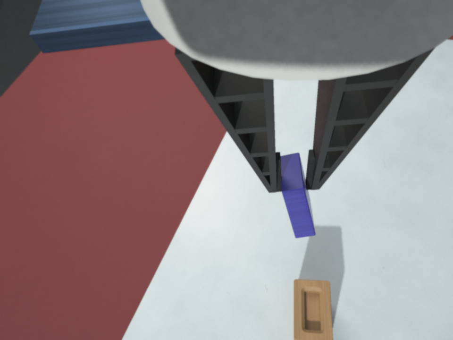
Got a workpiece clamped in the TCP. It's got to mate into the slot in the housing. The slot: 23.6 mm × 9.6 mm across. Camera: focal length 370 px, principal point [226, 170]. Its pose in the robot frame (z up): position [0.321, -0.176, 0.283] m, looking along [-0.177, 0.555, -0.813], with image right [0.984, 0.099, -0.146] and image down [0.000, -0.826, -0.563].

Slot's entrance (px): [312, 309]
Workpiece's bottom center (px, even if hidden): [303, 217]
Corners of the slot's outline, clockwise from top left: [304, 289], [319, 290], [321, 330], [304, 328]
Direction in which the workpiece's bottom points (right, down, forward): [0.30, 0.74, 0.60]
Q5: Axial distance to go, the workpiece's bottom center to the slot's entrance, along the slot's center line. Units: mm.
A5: Hard to tell from nearly end-on: probably 80 to 106 mm. A look from the side would help.
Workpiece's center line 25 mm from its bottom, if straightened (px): [304, 188]
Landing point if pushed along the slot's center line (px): [299, 281]
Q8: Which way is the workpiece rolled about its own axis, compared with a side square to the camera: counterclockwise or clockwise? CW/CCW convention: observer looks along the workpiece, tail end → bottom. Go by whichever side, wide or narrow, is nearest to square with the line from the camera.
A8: Clockwise
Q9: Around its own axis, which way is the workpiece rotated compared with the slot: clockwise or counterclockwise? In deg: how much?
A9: Counterclockwise, 6°
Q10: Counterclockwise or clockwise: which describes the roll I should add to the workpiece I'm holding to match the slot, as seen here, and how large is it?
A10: Clockwise, 6°.
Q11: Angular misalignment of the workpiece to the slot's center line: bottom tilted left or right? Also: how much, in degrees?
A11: Right, 13°
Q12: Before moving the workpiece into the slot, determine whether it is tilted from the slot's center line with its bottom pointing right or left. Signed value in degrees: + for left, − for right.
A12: -13
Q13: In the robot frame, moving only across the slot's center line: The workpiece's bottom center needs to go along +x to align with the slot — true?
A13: Yes
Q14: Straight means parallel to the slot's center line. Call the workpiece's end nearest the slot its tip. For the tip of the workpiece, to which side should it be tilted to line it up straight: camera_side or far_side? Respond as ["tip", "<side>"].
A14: ["tip", "far_side"]
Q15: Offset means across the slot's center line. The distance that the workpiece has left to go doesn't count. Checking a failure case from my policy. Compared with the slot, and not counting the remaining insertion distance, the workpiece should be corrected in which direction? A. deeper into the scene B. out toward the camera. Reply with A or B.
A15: B
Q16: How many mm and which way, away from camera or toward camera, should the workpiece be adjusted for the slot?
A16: 15.8 mm toward the camera.
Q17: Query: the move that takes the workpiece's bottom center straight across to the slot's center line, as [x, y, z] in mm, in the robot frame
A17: [7.4, -16.8, 0.0]
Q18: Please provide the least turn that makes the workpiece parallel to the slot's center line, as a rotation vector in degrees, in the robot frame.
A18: [15, 11, 0]
